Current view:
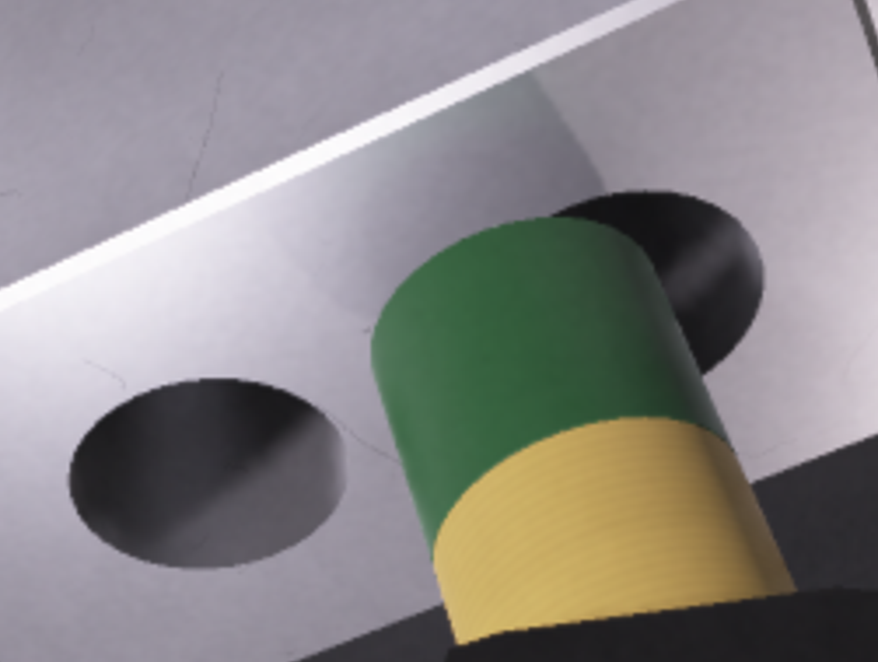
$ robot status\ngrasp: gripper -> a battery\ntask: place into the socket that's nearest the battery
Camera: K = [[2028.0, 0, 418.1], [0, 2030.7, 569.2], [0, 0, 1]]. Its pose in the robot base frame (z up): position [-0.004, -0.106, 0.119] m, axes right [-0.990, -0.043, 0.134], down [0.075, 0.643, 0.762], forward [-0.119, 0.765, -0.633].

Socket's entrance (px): (619, 306)
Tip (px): (513, 323)
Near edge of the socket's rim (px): (593, 197)
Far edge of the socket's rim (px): (641, 403)
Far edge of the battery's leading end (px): (538, 412)
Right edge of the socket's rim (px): (763, 266)
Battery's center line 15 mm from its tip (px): (605, 568)
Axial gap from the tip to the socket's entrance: 3 mm
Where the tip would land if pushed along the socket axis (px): (503, 283)
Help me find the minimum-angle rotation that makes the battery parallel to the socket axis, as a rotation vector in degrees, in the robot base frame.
[3, 6, 0]
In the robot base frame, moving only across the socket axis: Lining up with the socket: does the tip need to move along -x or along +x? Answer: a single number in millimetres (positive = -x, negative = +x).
6
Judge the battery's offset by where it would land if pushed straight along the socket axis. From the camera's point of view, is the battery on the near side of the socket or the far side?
The near side.
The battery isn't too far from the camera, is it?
No, it isn't.
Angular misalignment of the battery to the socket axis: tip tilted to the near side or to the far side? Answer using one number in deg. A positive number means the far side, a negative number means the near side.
-5
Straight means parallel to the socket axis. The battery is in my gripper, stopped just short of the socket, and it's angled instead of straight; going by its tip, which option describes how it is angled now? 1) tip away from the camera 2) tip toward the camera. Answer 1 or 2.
2
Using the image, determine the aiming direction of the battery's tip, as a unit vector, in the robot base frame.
[0.11, -0.05, -0.99]
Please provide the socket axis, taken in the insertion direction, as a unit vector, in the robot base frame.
[0.00, 0.00, -1.00]
